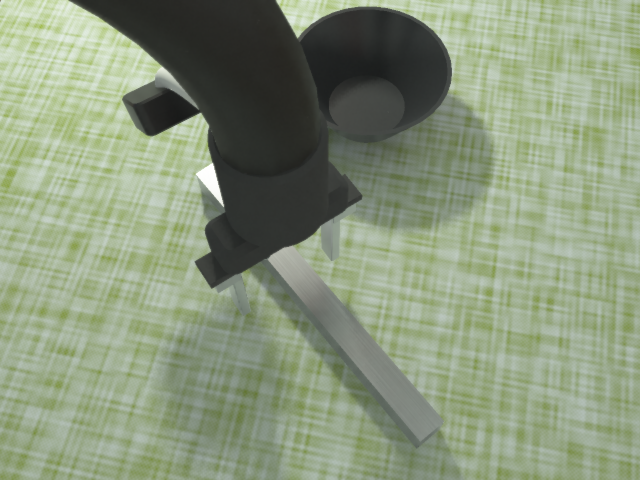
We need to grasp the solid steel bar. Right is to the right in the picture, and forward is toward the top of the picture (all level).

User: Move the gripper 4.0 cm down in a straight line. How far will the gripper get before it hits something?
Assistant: About 2.8 cm
